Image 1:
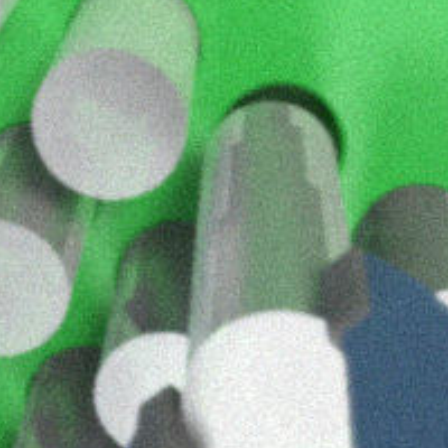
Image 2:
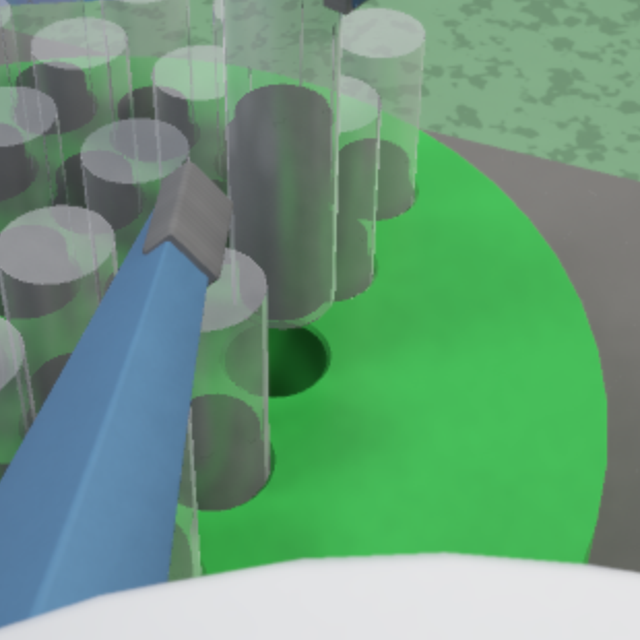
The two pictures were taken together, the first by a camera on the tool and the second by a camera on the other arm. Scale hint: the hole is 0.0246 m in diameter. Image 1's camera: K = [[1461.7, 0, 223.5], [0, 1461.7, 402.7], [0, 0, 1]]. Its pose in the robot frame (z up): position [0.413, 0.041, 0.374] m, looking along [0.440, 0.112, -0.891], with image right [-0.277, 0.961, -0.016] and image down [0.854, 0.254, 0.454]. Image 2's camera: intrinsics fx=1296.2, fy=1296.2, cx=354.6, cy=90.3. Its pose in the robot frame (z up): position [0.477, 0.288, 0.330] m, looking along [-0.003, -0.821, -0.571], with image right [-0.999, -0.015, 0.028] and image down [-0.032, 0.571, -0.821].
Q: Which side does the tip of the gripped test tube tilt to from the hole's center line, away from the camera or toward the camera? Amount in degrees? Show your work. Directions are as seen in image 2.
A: If it were straight, the gripped test tube would be seen about 46° from end-on
It's seen about 46° from end-on
Its back end leans 46 - 46 = 0°
=> 0°

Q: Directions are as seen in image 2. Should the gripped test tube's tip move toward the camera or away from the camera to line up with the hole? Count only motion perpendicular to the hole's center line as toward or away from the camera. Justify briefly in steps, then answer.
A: Image 2: tip at (283, 295), hole at (275, 355)
Image 1: tip at (269, 165), hole at (279, 149)
Let g be the gap along the axis, d the offset away from image 2's camera, and s the offset to the right in image 2
s ≈ 1.9 mm
In image 2 it looks 13.8 mm out along the axis: 0.69 g + 0.72 d = 13.8
In image 1 it looks -1.8 mm across the axis (right is positive): -0.96 d + 0.28 s = -1.8
Solving: g = 17.5 mm, d = 2.4 mm
=> Toward

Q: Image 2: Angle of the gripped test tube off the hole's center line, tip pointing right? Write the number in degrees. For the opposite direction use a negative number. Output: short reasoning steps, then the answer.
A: Tip at (283, 295)
50 mm back along its center line: (282, 122)
If it were straight, that would be at (282, 122)
The difference has a component of 0.0 px right
At about 4.74 px/mm, that's 0.0 / 4.74 = 0.0 mm
Its back end leans asin(0.0 / 50) = 0° that way
=> 0

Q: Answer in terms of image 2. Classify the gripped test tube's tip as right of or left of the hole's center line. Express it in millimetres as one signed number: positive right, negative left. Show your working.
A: Tip at (283, 295), hole at (275, 355)
Gap along the axis ≈ 17.4 mm
Pushed straight in, it lands at (283, 347)
Its miss has a component of 7.9 px right
Scale that way ≈ 4.17 px/mm
Offset = 7.9 / 4.17 = 1.9 mm
=> +1.9

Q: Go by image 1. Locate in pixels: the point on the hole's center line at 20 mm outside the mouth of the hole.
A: (281, 182)

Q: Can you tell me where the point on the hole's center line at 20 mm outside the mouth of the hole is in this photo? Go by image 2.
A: (275, 294)

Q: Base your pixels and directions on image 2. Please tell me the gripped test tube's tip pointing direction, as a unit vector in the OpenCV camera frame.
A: [-0.03, 0.82, 0.57]

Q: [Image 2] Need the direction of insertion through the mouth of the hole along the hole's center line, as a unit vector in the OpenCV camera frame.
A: [-0.03, 0.82, 0.57]

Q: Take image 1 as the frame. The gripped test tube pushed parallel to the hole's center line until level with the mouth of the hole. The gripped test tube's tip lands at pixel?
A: (268, 137)

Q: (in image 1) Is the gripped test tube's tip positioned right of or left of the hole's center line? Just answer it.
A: Left

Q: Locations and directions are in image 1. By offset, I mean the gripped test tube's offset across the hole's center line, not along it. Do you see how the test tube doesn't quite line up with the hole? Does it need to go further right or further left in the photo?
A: It needs to go further right.

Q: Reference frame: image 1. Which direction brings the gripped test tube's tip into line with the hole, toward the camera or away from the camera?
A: Away

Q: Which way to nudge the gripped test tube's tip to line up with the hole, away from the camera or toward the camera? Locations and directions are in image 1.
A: Away
